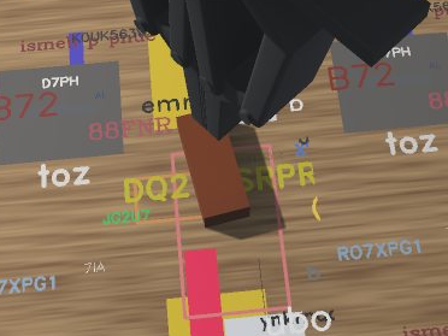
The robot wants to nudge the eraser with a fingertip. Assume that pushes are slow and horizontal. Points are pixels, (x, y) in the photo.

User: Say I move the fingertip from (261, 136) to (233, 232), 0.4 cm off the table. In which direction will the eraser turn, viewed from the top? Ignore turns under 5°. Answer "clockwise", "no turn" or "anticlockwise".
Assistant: clockwise

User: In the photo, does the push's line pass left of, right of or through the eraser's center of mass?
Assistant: Right of it

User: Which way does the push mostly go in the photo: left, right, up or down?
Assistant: down
